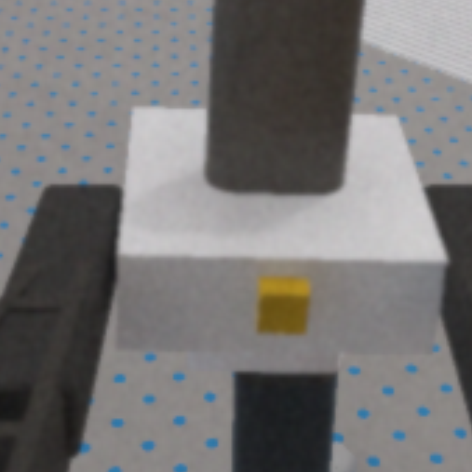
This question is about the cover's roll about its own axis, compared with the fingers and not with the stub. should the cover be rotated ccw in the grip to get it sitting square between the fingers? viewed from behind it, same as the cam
no

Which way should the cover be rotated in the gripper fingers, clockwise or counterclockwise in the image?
Clockwise

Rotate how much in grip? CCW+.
-3°

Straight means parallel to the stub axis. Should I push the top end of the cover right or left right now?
Left

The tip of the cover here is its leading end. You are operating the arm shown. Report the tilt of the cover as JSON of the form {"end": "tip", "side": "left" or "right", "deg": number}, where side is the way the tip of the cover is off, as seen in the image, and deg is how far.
{"end": "tip", "side": "left", "deg": 2}

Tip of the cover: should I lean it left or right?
Right.

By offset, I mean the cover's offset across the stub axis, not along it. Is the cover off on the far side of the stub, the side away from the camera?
No

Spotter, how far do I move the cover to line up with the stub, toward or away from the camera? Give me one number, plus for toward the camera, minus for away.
-7 mm

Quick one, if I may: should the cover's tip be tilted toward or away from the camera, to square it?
Away

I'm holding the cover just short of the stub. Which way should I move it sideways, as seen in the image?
Right.

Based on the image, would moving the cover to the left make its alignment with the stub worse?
Yes

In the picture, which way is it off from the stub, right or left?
left
